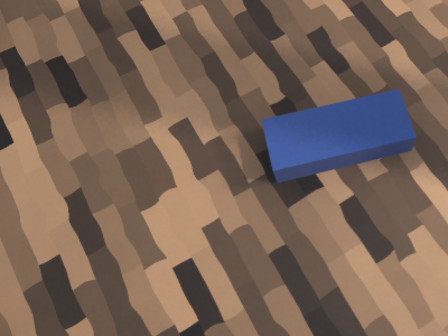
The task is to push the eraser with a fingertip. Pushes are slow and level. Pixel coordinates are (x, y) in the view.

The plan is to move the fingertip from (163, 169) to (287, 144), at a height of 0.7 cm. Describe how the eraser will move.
It slides along with almost no turn.
